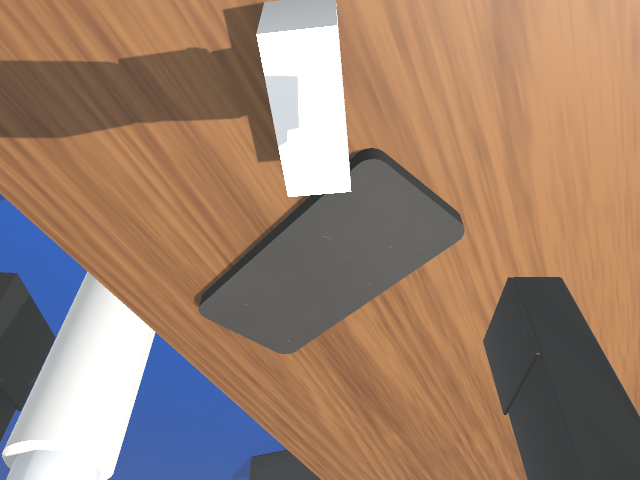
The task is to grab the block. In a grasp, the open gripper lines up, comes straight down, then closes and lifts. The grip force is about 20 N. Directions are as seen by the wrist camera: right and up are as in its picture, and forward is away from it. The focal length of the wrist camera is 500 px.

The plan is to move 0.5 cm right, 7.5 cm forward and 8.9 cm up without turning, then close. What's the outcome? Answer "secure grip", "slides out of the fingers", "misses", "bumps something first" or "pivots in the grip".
secure grip

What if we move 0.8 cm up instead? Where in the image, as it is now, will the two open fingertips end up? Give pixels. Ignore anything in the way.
(38, 266) and (494, 270)

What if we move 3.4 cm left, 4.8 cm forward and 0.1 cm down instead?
(16, 287) and (321, 289)

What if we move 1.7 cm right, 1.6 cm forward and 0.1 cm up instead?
(151, 292) and (542, 296)

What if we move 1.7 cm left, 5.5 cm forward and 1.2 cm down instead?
(82, 322) and (374, 325)
